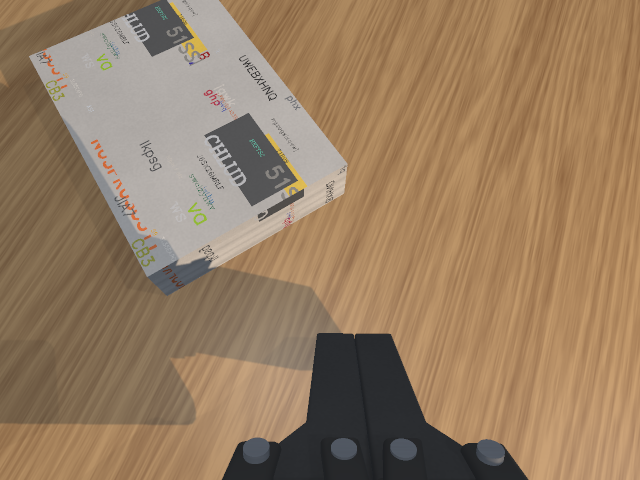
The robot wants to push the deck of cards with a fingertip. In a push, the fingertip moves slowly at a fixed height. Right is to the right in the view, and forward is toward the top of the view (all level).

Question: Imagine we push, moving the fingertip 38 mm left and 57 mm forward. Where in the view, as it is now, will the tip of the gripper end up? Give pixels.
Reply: [226, 176]

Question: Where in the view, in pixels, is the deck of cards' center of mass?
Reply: [187, 125]

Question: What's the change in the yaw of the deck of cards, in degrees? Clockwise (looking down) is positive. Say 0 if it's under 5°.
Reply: 0
